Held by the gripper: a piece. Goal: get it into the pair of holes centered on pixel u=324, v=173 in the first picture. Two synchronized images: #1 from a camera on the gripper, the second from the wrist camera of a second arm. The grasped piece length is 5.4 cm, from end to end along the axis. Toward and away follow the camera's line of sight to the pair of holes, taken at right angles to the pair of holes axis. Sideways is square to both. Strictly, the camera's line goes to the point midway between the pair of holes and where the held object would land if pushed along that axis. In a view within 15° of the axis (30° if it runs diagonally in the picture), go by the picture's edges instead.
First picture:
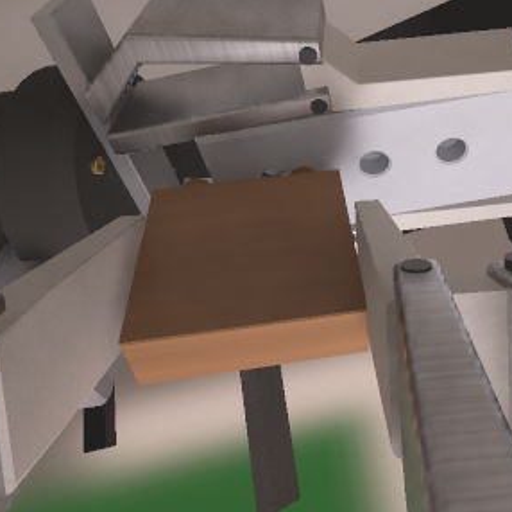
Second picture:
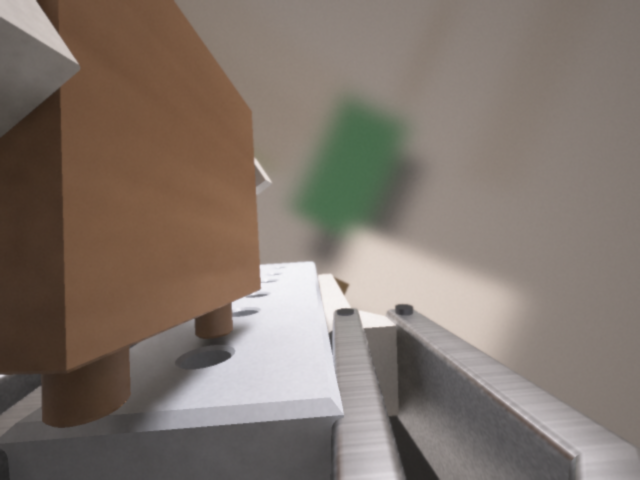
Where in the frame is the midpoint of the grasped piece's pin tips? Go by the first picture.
(251, 181)
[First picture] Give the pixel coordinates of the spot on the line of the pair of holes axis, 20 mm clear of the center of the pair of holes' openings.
(327, 222)
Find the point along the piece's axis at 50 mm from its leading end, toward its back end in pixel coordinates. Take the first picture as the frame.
(251, 332)
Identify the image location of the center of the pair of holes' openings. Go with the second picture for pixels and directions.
(228, 328)
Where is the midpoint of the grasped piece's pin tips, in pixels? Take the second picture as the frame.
(171, 360)
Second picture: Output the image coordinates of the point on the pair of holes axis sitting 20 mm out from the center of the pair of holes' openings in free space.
(222, 245)
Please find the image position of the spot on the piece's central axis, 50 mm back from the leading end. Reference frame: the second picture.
(160, 66)
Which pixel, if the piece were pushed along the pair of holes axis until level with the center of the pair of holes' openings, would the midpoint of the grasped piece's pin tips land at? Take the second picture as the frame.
(172, 372)
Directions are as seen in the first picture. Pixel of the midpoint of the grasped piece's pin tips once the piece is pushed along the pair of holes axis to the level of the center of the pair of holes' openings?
(251, 176)
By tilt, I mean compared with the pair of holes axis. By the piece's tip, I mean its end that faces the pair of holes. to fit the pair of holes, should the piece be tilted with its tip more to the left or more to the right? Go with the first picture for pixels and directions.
right
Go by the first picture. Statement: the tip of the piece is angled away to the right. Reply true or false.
false
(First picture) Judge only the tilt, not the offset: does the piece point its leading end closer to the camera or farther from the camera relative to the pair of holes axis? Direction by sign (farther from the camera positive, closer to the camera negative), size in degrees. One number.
+1
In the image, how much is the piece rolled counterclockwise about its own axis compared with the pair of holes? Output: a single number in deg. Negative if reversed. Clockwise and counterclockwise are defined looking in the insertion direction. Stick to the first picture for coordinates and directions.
-8
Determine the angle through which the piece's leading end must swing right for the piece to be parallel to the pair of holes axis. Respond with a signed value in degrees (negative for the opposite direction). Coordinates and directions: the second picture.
+1
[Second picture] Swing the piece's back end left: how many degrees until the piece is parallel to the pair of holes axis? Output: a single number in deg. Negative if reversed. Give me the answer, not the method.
+1
